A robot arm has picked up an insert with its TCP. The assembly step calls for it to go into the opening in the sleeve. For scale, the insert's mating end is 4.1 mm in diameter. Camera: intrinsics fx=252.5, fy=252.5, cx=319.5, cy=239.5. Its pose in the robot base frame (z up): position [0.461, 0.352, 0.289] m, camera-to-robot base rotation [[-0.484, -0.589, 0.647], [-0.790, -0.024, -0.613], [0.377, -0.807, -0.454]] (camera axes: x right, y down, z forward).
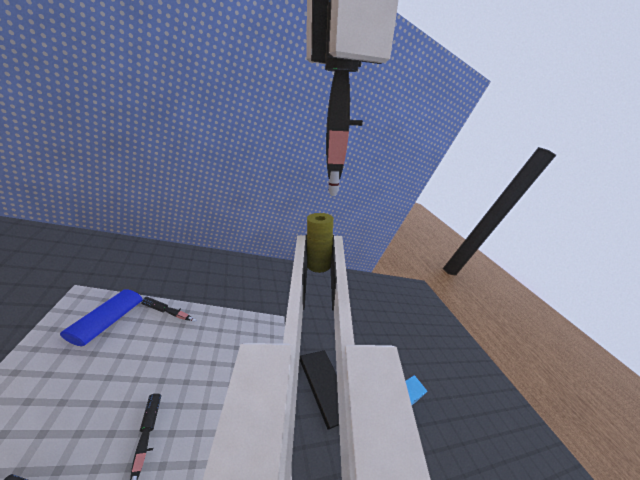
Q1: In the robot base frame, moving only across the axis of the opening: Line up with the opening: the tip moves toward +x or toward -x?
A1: +x
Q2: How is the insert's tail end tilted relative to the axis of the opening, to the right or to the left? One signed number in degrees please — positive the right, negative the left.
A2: +0.9
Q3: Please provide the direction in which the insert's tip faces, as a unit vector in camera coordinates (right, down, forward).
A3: [-0.04, 0.88, 0.48]
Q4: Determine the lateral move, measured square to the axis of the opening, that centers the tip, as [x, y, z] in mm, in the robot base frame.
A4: [3.4, 3.1, -1.7]
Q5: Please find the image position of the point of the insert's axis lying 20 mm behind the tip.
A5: (336, 140)
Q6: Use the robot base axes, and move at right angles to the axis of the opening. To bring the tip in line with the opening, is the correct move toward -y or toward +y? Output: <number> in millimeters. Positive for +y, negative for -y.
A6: +3.1
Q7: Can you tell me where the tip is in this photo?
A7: (333, 195)
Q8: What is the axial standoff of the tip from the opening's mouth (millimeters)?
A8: 10.3
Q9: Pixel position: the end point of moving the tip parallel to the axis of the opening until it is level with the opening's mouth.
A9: (331, 219)
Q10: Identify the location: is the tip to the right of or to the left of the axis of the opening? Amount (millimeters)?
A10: 4.7 mm right
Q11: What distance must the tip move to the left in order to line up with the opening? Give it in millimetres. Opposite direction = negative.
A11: +4.7
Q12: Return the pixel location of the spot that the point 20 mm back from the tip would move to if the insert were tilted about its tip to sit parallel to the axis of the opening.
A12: (335, 140)
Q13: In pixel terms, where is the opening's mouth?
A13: (320, 217)
